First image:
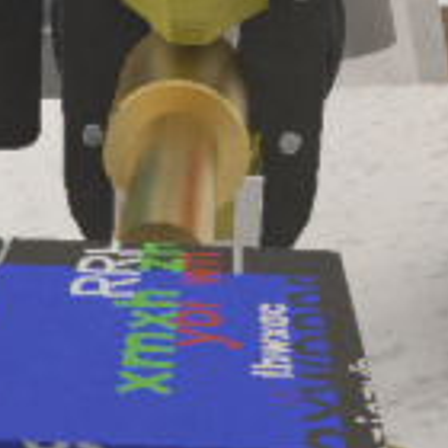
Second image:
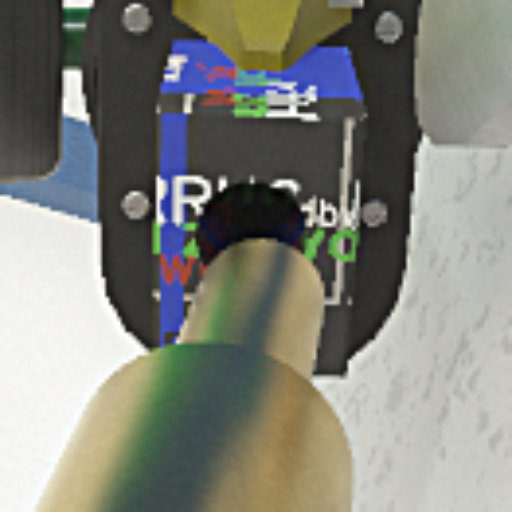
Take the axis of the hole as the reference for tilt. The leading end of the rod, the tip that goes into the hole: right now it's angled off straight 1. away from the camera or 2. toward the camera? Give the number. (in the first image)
1
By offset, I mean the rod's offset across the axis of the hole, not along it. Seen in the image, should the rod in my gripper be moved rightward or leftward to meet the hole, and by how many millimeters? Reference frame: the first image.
Rightward, 1 mm
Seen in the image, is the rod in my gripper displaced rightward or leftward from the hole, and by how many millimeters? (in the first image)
Leftward, 1 mm
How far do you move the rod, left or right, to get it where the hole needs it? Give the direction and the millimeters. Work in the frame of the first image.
1 mm right
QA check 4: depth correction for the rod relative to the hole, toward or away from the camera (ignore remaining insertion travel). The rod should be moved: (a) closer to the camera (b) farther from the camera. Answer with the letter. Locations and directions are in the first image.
a
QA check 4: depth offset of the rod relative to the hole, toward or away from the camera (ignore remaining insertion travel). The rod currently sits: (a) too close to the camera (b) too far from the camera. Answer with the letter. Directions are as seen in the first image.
b
